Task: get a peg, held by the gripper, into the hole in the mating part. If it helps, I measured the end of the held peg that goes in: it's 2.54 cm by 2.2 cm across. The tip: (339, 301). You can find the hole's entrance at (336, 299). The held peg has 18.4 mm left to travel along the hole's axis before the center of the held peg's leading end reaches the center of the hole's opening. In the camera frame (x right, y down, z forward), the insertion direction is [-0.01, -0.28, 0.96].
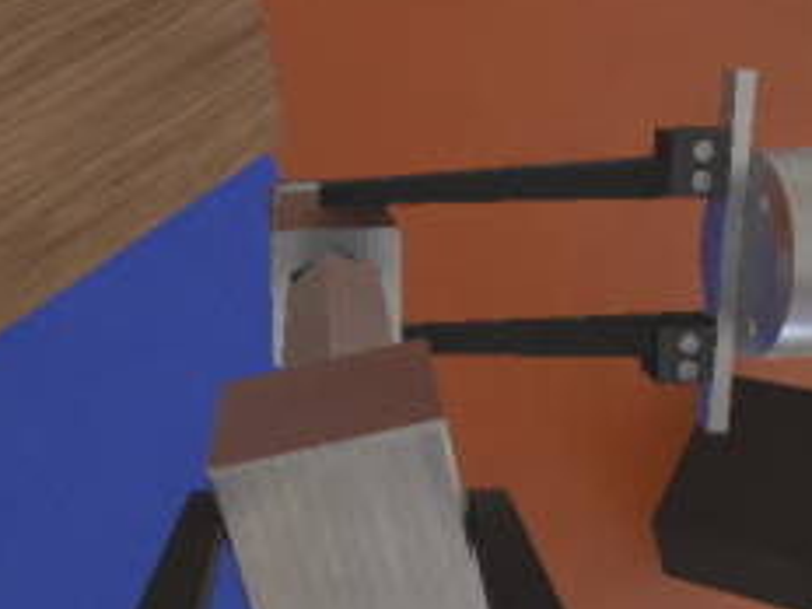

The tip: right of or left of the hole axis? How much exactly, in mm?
Right, 0.6 mm

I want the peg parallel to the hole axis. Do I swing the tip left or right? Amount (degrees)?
Left, 2°

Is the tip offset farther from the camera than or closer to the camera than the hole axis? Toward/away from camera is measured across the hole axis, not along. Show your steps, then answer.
Tip at (339, 301), hole at (336, 299)
Gap along the axis ≈ 18.4 mm
Pushed straight in, it lands at (336, 281)
Its miss has a component of 17.5 px closer to the camera
Scale that way ≈ 3.88 px/mm
Offset = 17.5 / 3.88 = 4.5 mm
So: Closer

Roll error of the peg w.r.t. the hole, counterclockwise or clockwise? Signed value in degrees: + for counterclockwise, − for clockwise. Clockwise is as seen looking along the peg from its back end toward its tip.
13

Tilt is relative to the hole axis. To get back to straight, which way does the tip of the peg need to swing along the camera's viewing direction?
Away from the camera

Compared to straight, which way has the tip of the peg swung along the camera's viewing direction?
Toward the camera

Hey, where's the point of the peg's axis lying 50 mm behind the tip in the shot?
(343, 388)

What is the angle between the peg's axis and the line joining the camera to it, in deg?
20°

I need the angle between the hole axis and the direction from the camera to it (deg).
16°

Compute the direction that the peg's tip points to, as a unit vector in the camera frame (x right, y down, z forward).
[0.01, -0.34, 0.94]

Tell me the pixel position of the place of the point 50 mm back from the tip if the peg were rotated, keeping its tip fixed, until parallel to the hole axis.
(349, 371)
